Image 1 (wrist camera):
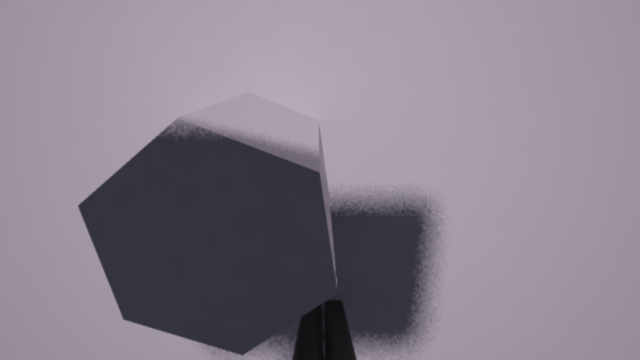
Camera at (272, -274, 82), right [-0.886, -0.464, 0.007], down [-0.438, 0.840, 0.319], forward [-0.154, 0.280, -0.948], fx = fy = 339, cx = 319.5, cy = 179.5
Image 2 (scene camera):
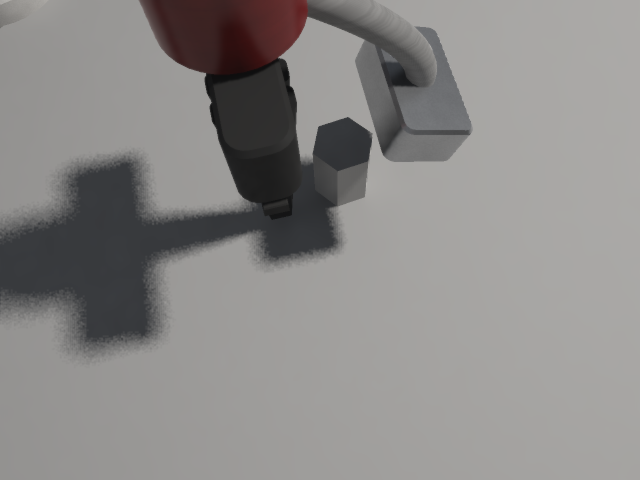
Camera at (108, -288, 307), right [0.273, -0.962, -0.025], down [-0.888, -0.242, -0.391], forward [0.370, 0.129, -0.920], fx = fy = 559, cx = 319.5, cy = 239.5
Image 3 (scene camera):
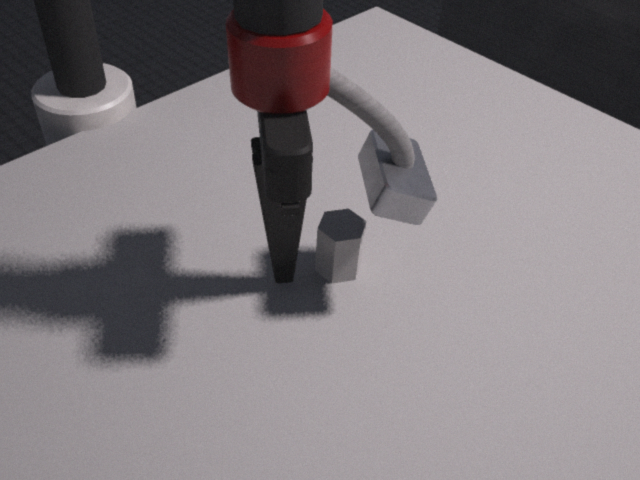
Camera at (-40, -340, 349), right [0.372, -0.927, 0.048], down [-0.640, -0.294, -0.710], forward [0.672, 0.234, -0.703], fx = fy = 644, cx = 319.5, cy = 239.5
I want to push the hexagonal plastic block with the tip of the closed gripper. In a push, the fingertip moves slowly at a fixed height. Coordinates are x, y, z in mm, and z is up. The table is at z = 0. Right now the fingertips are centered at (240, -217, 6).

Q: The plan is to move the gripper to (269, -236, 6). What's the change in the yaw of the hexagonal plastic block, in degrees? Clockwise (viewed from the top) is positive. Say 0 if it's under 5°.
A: 24

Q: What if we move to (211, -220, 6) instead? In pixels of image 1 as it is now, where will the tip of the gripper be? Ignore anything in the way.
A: (419, 346)
